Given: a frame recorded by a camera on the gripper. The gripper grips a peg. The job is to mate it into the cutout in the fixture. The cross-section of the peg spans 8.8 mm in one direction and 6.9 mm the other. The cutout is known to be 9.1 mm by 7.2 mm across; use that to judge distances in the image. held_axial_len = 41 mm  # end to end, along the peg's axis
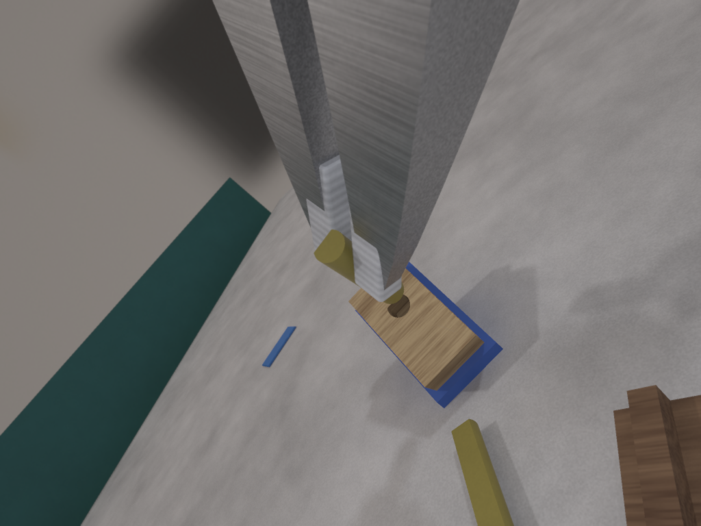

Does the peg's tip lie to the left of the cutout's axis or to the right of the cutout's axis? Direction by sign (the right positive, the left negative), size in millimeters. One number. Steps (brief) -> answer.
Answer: Tip at (391, 290), cutout at (398, 305)
Gap along the axis ≈ 22.2 mm
Pushed straight in, it lands at (413, 306)
Its miss has a component of 15.2 px to the right
Scale that way ≈ 2.6 px/mm
Offset = 15.2 / 2.6 = 5.8 mm
Final answer: 5.8
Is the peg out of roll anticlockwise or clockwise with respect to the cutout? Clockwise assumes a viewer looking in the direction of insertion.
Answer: Anticlockwise
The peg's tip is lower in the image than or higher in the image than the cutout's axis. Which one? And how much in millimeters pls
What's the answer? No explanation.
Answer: 1.2 mm lower
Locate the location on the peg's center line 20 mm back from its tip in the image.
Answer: (365, 272)
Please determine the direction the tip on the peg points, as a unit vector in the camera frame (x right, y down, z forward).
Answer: [0.45, 0.32, 0.84]
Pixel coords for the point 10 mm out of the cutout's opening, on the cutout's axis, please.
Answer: (388, 298)
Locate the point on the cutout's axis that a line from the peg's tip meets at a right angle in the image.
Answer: (374, 289)
